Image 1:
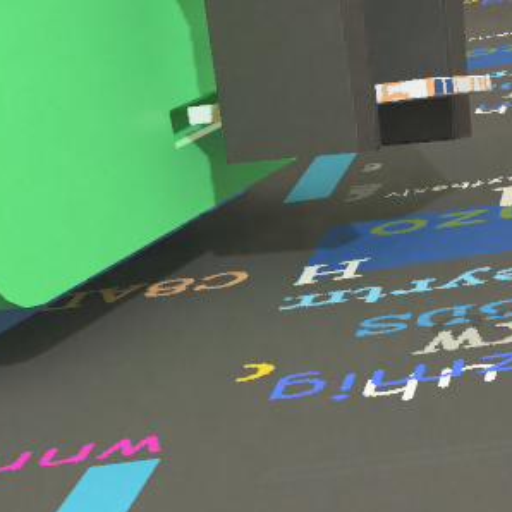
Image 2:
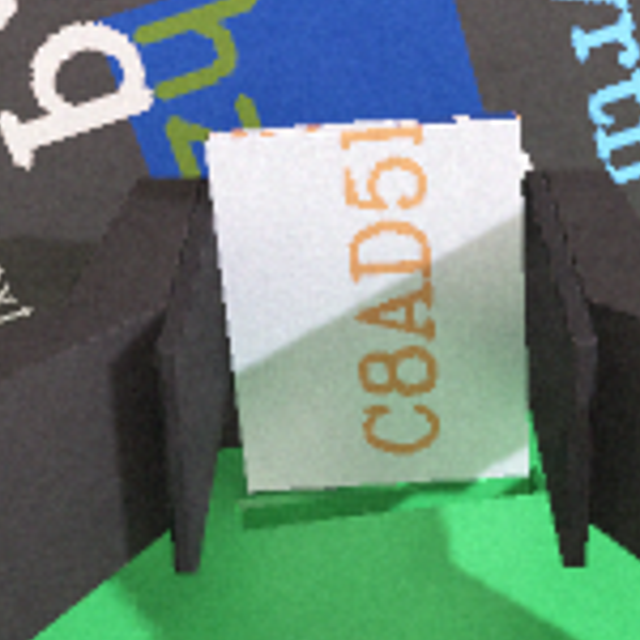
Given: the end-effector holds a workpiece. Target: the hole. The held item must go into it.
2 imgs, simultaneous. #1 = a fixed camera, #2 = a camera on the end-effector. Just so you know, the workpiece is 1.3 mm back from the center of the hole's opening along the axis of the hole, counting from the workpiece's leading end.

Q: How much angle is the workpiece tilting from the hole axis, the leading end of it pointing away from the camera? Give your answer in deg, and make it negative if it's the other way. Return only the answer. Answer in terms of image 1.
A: -1
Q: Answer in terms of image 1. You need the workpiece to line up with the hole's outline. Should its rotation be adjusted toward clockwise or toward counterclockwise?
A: It should be adjusted toward counterclockwise.
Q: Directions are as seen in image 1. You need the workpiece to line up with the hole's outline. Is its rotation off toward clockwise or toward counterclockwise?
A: It's off toward clockwise.
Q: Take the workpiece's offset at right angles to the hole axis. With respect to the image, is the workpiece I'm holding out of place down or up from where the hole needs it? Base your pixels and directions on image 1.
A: down
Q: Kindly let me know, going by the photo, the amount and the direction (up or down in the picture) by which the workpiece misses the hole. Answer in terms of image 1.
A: Down, 0.7 mm
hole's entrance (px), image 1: (215, 109)
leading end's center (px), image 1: (226, 113)
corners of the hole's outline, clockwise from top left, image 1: (171, 114), (251, 77), (256, 104), (177, 143)
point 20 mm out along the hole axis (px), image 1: (360, 93)
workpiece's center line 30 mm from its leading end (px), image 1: (448, 86)
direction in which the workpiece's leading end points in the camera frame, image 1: [-0.95, 0.06, 0.32]
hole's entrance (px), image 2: (390, 496)
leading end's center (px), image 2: (388, 479)
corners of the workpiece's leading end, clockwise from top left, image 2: (250, 480), (527, 464), (529, 477), (248, 494)
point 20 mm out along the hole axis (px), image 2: (381, 284)
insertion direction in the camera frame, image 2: [0.05, 0.91, 0.42]
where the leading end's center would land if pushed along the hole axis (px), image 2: (388, 492)
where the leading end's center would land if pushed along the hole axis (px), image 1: (216, 114)
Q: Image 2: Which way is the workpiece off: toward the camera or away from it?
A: Away from the camera, 0.7 mm.
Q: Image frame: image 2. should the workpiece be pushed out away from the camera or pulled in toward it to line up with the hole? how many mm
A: pulled in toward the camera, 0.7 mm
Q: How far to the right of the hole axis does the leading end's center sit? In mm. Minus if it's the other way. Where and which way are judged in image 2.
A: -0.1
